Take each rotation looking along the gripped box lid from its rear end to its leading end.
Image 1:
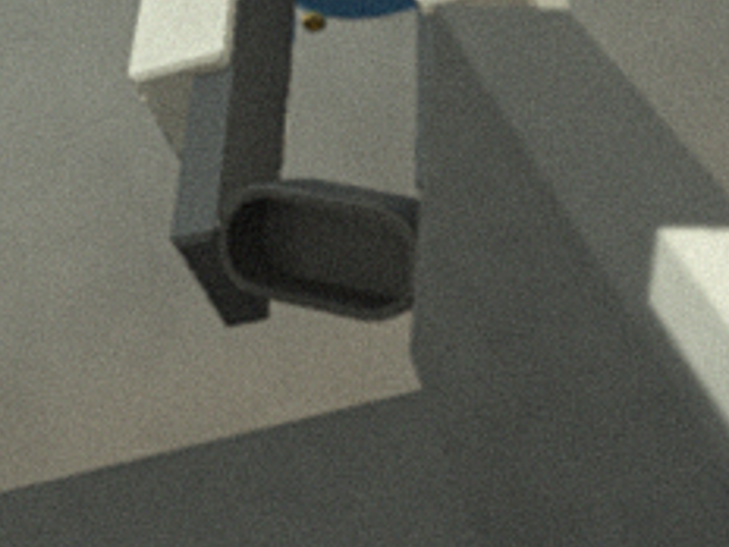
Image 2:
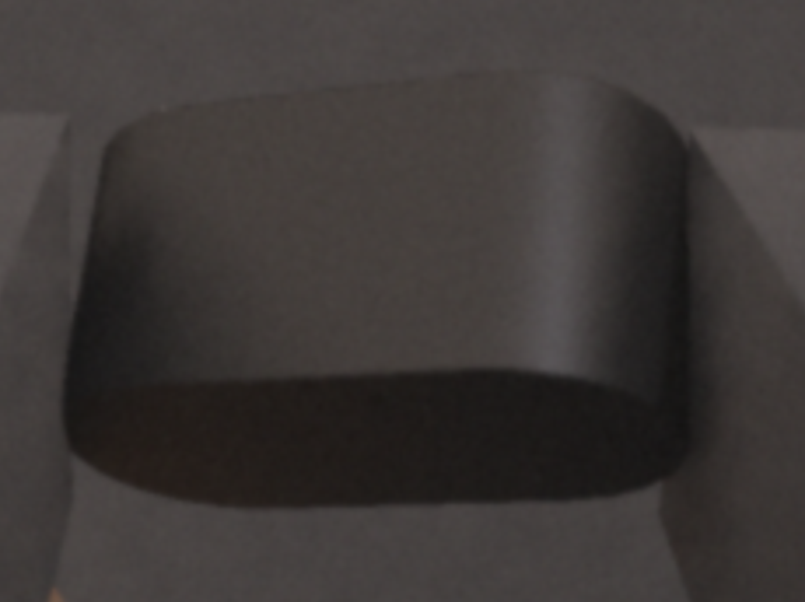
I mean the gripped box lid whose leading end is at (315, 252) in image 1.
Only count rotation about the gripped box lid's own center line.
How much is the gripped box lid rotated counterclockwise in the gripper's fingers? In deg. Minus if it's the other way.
22
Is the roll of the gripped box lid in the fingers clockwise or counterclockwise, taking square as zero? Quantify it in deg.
Counterclockwise, 22 deg
